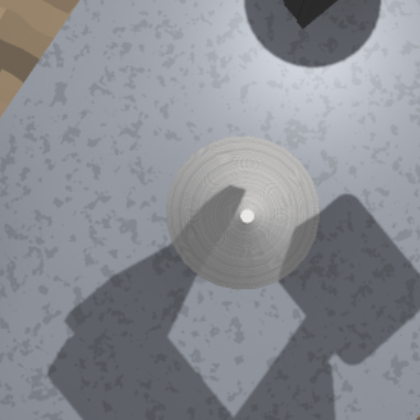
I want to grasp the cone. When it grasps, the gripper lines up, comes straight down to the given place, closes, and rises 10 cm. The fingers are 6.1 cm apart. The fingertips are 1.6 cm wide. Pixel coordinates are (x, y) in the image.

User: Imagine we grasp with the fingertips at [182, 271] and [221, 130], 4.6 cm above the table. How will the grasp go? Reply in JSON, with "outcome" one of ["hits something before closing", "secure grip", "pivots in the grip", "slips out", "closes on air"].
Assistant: {"outcome": "slips out"}
